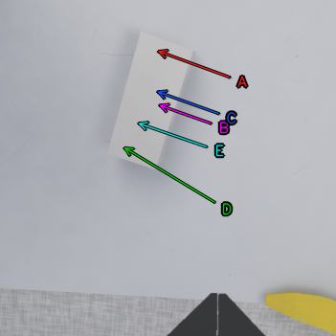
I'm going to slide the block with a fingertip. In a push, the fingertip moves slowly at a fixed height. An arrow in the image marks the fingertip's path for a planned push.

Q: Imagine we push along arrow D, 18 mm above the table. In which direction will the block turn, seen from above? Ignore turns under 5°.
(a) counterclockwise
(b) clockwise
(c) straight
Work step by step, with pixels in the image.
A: The push goes from [214, 202] to [125, 148].
In the image, it goes mostly left.
The center of mass is at [152, 102].
The push's line passes below the center of mass.
Pushing left, below the center of mass, turns it clockwise.
Answer: b
